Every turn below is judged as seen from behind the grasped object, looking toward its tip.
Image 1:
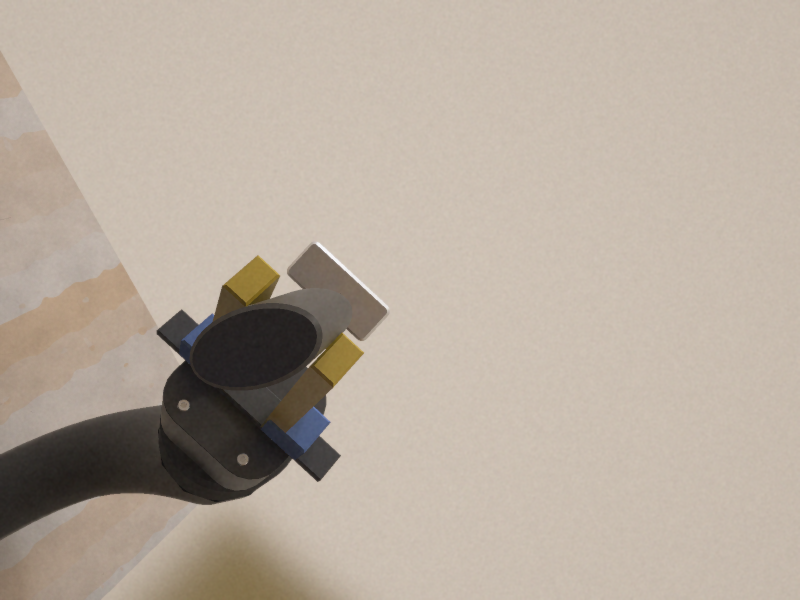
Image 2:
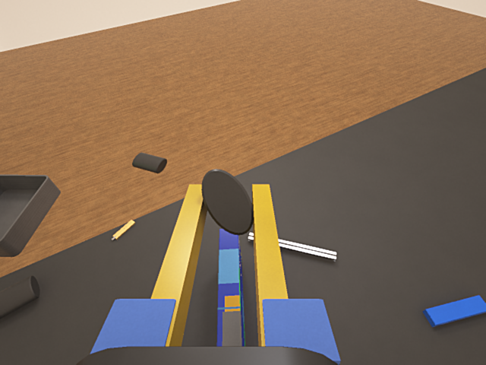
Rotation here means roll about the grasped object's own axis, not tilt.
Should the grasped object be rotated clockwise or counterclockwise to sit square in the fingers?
Clockwise
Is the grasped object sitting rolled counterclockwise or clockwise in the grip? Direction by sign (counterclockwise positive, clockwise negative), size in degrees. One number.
31
